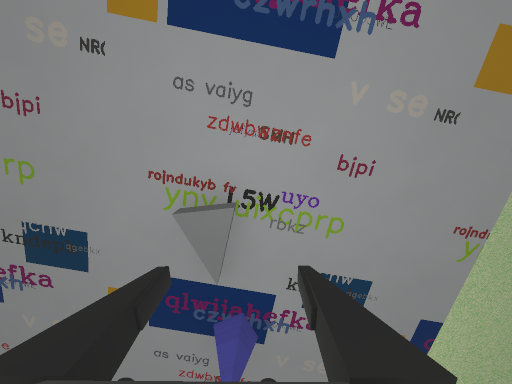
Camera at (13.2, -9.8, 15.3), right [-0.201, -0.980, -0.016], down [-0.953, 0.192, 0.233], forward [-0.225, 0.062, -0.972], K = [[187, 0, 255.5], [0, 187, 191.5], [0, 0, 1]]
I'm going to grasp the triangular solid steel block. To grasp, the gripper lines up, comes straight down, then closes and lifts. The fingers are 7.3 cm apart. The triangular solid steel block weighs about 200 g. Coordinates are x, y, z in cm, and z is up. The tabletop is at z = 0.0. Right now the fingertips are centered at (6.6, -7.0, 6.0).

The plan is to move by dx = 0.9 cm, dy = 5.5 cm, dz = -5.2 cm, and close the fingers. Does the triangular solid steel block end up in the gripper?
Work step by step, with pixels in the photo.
Open fingertips: (134, 236) and (219, 235)
Their height above the table: 0.8 cm
Way in: a finger hits the triangular solid steel block at (217, 232).
Answer: No

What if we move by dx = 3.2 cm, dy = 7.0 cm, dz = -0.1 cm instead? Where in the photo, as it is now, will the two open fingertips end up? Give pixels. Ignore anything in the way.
(37, 245) and (164, 244)

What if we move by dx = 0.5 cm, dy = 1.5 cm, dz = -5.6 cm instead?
(182, 230) and (266, 229)

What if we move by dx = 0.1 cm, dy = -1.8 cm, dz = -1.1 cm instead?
(205, 257) and (322, 256)

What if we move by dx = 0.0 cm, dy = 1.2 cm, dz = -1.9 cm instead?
(166, 259) and (273, 258)
